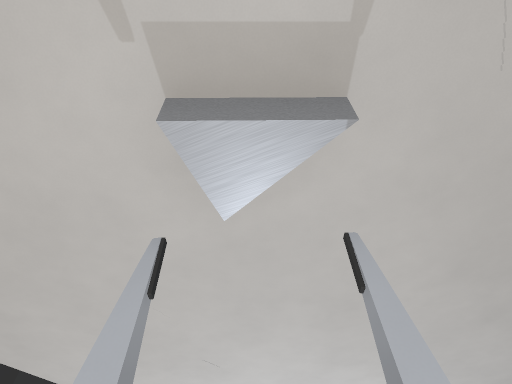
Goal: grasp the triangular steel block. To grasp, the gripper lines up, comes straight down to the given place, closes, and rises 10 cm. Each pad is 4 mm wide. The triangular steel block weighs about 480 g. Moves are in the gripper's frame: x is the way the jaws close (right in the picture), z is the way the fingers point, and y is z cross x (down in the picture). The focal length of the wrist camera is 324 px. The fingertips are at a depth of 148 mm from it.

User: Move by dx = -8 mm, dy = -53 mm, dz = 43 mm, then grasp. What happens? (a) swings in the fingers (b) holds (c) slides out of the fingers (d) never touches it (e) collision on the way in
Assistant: d

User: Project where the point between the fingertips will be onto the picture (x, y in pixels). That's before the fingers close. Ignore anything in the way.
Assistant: (233, 87)

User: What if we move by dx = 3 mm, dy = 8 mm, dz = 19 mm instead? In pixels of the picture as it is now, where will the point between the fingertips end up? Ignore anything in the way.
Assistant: (260, 219)

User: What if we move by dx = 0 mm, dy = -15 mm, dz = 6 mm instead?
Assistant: (253, 203)
